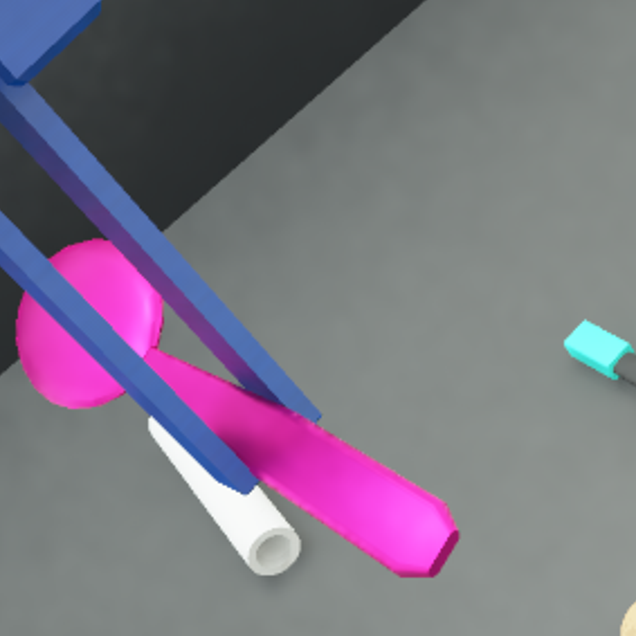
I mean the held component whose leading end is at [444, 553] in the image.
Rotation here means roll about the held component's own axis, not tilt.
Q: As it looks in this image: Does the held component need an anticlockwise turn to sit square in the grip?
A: No
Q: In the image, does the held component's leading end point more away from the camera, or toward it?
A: Toward
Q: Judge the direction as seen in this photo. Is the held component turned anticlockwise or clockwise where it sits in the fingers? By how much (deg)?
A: Anticlockwise, 16.9°
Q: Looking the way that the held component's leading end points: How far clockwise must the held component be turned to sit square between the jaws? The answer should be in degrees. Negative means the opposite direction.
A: -16.9
